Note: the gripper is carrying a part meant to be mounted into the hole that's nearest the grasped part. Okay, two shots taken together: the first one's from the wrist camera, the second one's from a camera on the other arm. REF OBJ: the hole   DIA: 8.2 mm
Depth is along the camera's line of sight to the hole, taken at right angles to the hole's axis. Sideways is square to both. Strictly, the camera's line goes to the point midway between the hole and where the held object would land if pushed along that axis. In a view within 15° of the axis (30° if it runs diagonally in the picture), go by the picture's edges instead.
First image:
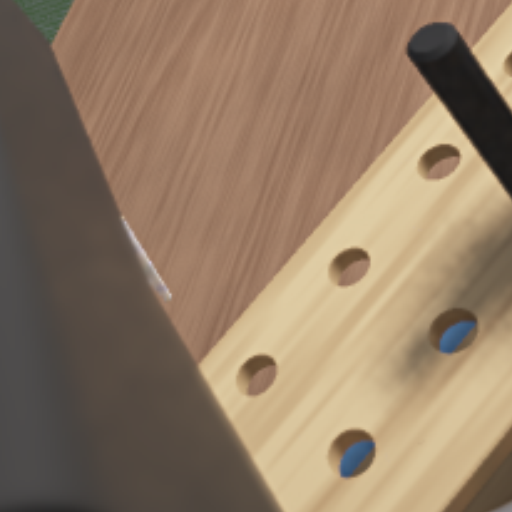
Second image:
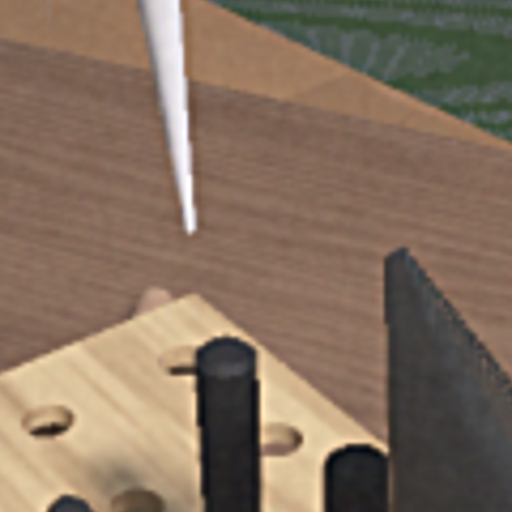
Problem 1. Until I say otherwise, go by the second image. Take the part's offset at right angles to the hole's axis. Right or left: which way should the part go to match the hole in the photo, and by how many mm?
Left, 2 mm
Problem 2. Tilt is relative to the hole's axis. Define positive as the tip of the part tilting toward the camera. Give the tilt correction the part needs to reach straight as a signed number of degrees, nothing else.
8.8
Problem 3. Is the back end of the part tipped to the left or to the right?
left
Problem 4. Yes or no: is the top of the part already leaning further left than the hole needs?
yes
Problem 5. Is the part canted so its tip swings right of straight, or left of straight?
Right
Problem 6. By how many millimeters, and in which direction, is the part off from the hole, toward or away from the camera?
3 mm away from the camera
